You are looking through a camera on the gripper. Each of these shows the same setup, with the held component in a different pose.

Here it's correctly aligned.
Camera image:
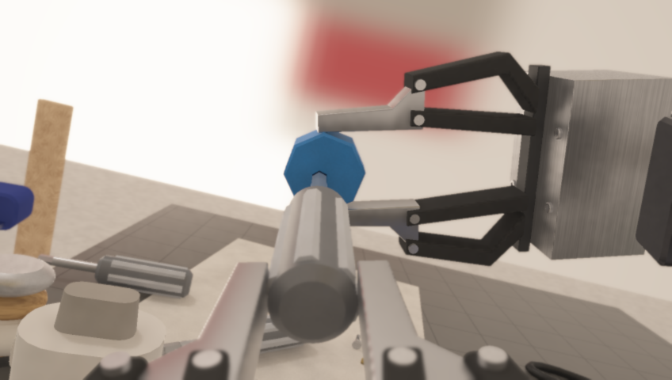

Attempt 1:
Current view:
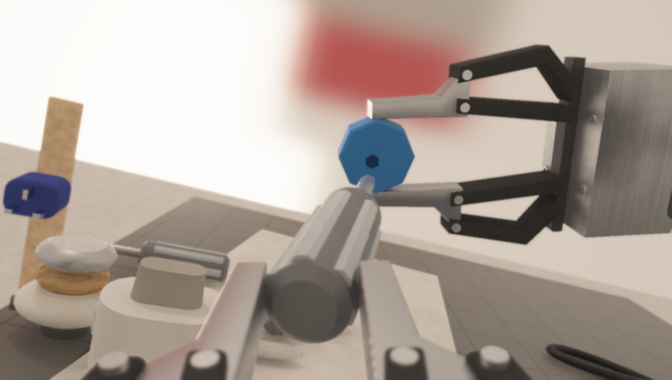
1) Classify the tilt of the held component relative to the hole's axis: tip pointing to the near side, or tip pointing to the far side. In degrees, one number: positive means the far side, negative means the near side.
4
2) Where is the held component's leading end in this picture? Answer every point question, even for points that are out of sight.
(368, 181)
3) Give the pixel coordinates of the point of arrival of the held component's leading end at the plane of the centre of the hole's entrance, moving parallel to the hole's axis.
(364, 167)

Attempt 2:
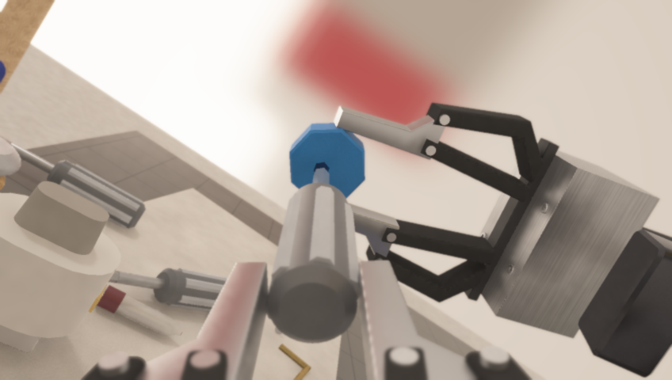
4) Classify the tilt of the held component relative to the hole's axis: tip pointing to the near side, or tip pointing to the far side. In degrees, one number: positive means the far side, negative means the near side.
0
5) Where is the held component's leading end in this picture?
(321, 174)
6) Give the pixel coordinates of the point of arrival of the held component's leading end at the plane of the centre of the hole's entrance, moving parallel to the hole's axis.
(321, 169)

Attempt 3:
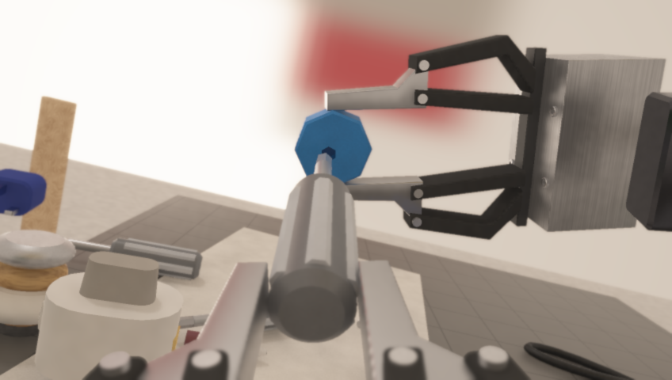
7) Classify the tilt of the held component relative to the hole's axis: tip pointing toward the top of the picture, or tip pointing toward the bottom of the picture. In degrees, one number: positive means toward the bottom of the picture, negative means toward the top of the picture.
-5
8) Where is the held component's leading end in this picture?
(324, 160)
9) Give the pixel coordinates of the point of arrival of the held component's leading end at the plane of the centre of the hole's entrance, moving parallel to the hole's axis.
(324, 150)

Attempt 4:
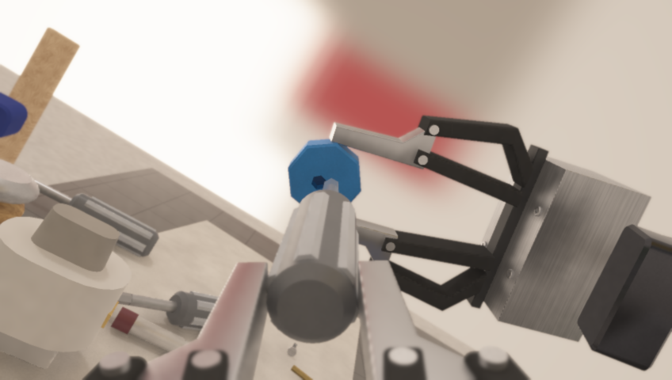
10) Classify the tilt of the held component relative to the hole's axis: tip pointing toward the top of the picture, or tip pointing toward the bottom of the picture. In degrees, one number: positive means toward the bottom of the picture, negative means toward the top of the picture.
-1
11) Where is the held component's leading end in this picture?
(331, 185)
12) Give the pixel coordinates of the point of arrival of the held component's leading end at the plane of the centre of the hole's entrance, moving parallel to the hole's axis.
(332, 176)

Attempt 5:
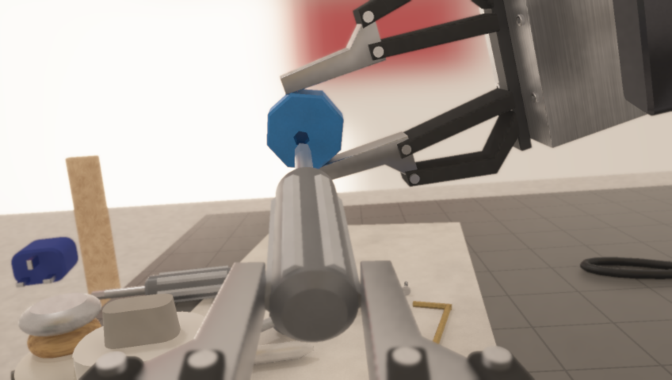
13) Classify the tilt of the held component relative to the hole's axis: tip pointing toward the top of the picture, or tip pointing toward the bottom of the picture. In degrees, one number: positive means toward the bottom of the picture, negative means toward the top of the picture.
-5
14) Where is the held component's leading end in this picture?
(302, 150)
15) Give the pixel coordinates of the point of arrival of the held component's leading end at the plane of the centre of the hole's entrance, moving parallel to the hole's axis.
(303, 143)

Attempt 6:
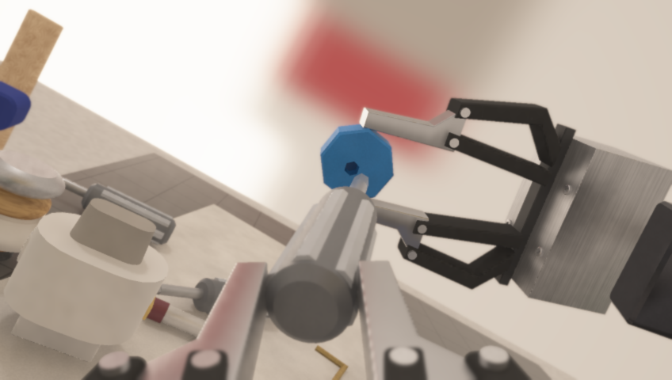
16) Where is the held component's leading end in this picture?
(361, 180)
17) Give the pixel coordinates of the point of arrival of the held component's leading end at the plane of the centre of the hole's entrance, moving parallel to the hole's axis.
(358, 167)
